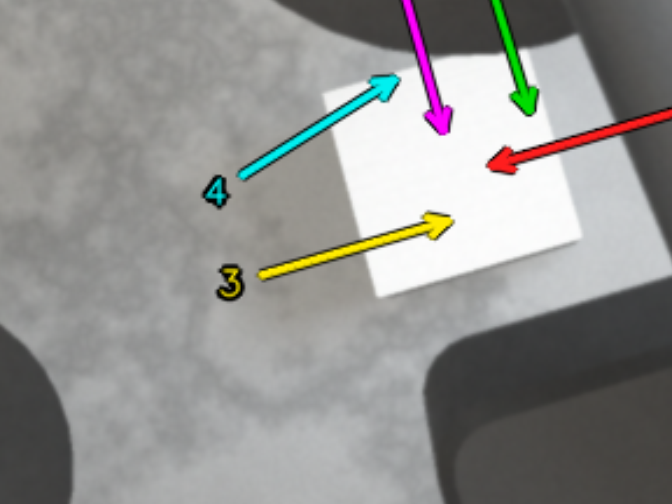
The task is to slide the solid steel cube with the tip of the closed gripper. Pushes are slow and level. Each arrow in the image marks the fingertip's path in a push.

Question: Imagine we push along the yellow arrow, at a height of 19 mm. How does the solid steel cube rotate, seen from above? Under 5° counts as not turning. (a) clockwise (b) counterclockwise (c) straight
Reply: b
